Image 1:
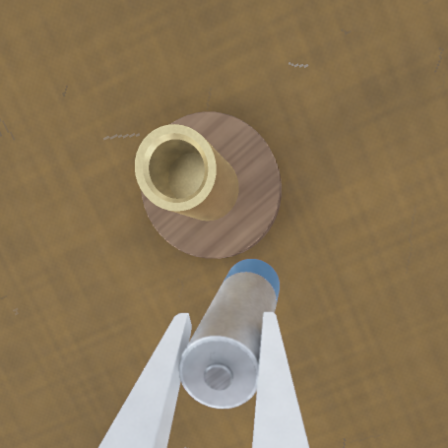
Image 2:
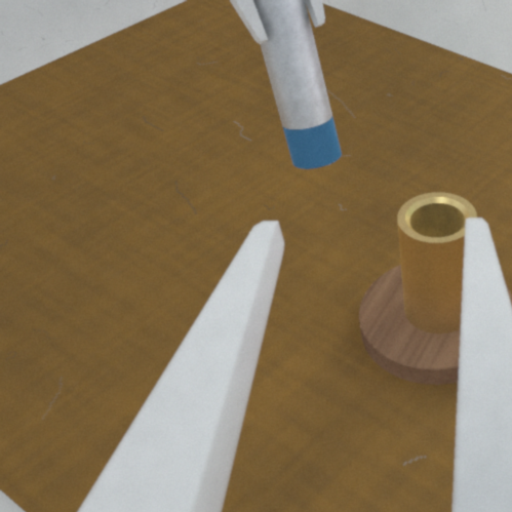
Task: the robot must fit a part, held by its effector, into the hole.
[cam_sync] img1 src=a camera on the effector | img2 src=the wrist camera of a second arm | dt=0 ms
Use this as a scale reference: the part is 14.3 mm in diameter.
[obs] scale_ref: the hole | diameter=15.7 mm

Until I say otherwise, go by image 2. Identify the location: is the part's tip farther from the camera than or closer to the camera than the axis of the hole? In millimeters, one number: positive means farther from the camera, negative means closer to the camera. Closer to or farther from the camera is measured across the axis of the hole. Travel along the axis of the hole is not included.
20.2
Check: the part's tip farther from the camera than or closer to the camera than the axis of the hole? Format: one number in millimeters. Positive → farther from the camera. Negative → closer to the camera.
20.2
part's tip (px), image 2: [317, 159]
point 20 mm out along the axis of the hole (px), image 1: [150, 153]
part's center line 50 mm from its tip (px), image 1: [219, 374]
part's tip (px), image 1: [253, 284]
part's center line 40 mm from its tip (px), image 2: [282, 21]
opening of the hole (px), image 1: [175, 168]
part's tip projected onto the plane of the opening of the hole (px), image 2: [321, 183]
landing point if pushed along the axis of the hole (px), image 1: [257, 282]
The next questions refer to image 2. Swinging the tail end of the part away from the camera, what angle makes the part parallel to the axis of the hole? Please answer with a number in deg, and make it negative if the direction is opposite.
-13.4
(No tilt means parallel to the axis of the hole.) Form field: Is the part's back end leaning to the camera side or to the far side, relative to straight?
The back end leans 13.4° to the far side.
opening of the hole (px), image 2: [437, 216]
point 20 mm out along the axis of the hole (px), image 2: [435, 159]
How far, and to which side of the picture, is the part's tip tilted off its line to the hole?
6.3° to the right
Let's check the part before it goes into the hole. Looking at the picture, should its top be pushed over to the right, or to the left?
Right
